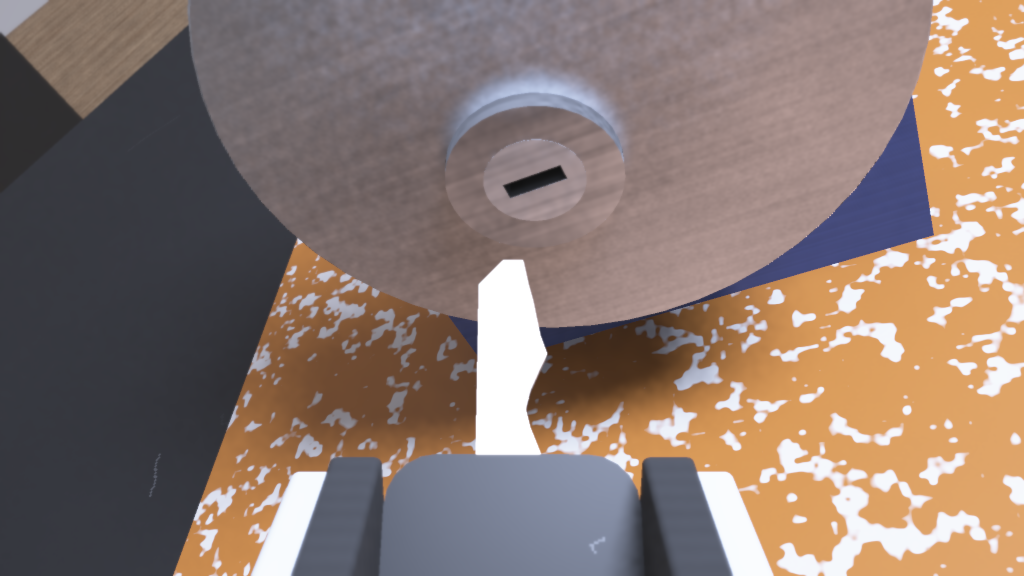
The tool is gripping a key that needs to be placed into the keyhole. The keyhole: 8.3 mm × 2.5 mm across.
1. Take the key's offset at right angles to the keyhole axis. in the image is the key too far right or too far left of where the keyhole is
too far left

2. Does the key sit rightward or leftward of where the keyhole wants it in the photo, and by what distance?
Leftward, 3 mm

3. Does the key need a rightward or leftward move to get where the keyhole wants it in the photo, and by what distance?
Rightward, 3 mm

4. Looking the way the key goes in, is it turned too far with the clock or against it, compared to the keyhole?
With it

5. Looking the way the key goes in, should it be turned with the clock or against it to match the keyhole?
Against it

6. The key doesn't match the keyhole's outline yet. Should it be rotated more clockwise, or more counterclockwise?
It should be rotated more counterclockwise.

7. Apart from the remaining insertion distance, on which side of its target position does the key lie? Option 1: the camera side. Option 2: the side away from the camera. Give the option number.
1

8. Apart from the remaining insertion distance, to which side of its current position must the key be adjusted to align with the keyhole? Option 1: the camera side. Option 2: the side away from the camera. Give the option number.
2

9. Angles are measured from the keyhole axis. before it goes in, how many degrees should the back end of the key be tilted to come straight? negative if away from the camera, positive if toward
+21°
